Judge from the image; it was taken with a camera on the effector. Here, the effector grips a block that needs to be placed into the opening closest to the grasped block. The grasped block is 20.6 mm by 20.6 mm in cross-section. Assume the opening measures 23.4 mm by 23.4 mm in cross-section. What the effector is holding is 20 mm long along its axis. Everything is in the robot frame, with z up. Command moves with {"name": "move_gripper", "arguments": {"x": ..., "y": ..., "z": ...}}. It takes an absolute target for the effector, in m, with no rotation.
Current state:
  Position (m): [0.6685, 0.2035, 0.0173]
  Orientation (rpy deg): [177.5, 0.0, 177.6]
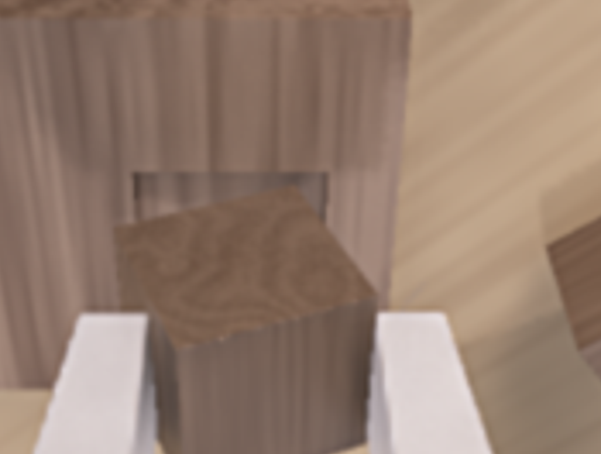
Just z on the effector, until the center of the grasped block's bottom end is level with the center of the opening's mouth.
{"name": "move_gripper", "arguments": {"x": 0.6685, "y": 0.2035, "z": 0.0021}}
